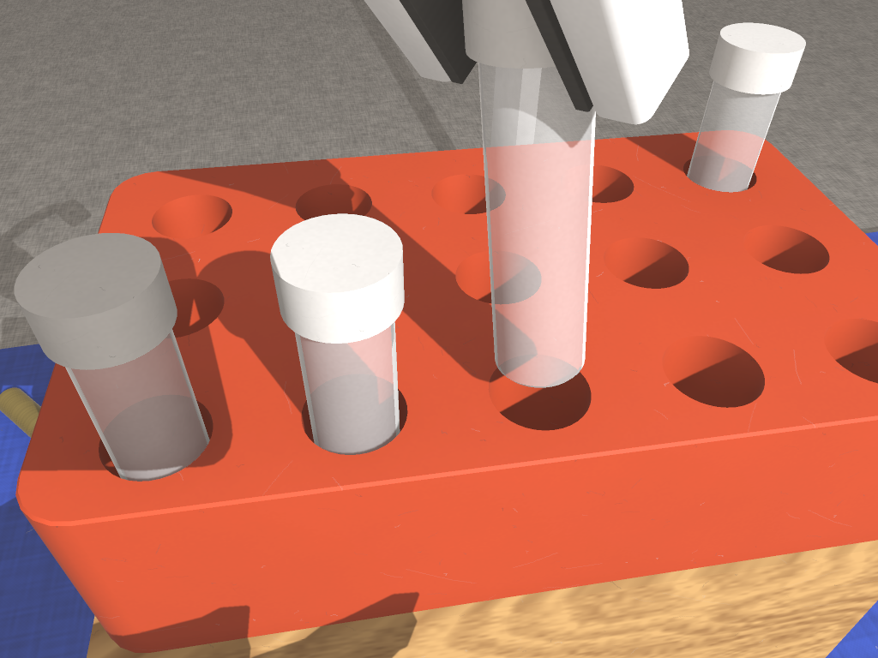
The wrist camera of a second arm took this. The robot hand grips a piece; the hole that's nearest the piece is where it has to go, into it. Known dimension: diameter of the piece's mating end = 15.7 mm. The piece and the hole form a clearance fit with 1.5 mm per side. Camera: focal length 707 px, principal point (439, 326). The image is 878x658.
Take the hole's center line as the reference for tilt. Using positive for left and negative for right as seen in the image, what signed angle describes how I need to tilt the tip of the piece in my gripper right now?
7°

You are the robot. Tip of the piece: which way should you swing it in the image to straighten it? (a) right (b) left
b

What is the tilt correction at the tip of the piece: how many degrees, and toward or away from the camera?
4° away from the camera

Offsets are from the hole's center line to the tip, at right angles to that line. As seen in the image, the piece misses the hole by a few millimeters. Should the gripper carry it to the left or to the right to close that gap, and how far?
To the right, 1 mm

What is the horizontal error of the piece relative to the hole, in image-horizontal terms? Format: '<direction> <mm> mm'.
left 1 mm
